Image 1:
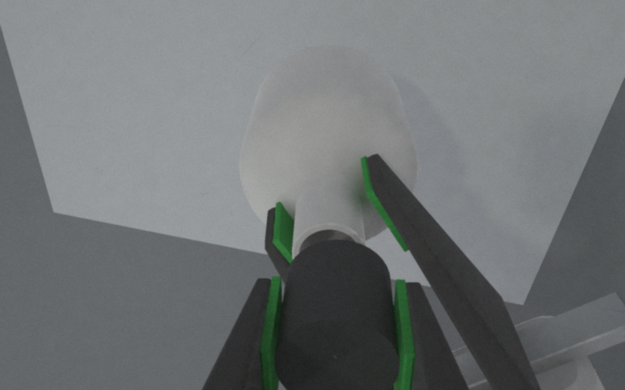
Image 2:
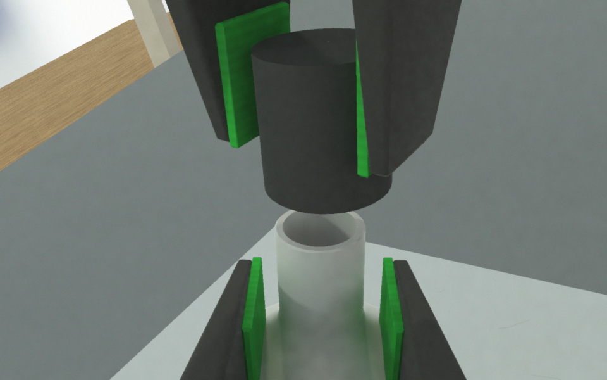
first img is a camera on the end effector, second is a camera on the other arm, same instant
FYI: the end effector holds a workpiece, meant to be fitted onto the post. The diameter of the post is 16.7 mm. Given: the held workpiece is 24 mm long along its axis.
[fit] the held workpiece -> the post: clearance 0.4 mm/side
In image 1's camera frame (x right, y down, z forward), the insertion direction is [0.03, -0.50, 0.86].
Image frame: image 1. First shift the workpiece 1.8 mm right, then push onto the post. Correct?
Not yet. That move goes the wrong way. Shift the workpiece 1.8 mm left. Then slide it straight on.
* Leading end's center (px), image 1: [338, 281]
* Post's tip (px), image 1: [329, 255]
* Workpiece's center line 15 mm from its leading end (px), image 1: [337, 331]
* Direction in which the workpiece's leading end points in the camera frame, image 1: [0.06, -0.51, 0.86]
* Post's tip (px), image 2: [319, 225]
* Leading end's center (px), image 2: [327, 182]
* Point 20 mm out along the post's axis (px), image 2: [318, 123]
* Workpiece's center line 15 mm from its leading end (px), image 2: [324, 99]
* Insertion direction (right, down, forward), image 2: [0.03, 0.87, 0.49]
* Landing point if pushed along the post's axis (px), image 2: [328, 228]
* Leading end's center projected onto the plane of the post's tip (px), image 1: [337, 255]
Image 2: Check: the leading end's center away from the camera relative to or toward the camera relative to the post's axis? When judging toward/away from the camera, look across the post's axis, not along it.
Toward
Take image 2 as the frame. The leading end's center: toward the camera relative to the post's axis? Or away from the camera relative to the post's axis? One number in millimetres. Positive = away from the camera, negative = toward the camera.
-1.1
